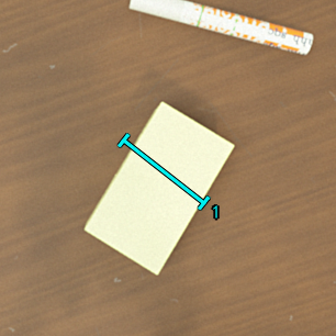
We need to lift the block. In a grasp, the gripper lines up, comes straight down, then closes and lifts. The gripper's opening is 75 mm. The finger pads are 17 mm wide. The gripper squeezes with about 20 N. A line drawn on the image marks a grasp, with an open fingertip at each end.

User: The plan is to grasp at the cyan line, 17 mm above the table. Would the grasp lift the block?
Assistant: Yes
